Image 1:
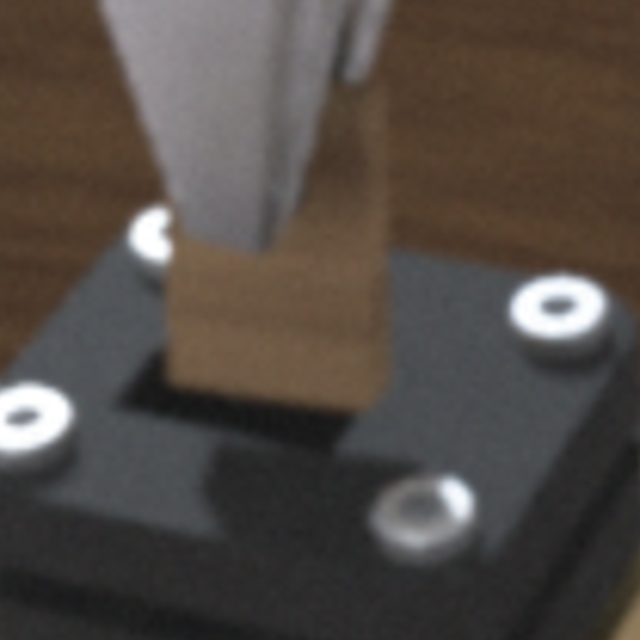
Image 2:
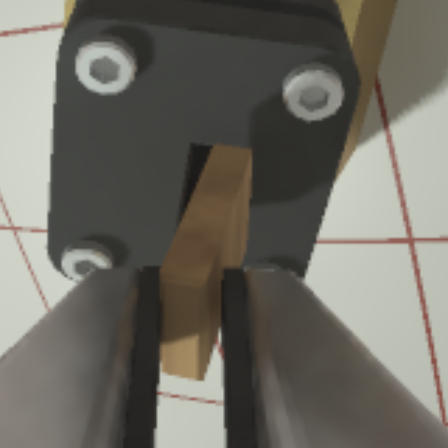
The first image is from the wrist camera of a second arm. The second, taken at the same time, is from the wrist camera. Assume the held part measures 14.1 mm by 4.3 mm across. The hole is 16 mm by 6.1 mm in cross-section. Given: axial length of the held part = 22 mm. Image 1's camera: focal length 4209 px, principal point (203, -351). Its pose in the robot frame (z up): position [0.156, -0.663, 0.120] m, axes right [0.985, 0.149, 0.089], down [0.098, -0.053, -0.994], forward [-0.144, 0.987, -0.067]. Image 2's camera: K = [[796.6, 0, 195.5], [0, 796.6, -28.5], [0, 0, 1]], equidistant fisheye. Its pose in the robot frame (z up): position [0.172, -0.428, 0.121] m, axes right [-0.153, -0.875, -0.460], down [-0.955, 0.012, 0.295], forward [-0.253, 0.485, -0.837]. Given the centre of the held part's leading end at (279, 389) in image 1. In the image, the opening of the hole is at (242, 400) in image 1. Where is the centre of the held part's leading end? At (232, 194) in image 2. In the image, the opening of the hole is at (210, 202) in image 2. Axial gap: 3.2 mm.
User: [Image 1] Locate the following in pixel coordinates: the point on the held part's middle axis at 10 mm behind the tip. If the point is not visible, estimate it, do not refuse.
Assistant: (277, 250)
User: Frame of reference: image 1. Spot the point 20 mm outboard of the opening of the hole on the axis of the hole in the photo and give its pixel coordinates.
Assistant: (206, 154)
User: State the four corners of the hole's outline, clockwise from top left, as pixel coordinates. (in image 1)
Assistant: (159, 351), (368, 395), (328, 450), (118, 404)
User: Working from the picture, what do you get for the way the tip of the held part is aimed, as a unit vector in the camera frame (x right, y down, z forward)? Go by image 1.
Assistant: [0.02, 0.96, 0.26]
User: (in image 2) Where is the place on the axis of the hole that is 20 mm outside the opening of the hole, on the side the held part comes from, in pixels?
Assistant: (207, 328)
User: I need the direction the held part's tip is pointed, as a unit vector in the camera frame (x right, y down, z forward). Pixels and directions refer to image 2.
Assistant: [0.25, -0.36, 0.90]
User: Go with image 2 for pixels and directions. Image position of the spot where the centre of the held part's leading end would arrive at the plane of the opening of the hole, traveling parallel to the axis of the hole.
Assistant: (231, 177)
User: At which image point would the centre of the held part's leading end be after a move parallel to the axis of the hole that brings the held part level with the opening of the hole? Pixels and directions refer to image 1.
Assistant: (285, 428)
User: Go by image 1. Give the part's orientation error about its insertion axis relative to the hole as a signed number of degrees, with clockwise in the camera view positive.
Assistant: -7°
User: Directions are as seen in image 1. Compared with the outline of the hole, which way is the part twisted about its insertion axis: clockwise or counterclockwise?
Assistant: It's twisted counterclockwise.
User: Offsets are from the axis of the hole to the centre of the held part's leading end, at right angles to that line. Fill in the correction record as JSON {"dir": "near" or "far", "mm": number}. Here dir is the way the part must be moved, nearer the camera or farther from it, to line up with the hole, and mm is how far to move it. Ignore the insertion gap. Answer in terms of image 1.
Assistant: {"dir": "far", "mm": 3.8}
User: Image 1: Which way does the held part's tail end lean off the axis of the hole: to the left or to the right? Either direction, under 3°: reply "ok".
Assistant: Right
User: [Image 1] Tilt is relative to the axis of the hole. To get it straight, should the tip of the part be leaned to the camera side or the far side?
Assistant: Lean it 11° to the far side.
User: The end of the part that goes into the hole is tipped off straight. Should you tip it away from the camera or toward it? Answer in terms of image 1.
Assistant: away
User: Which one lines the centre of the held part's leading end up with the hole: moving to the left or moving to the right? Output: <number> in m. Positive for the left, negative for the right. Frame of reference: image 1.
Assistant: 0.0026
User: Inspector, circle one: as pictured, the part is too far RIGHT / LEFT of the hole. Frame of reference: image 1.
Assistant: Right
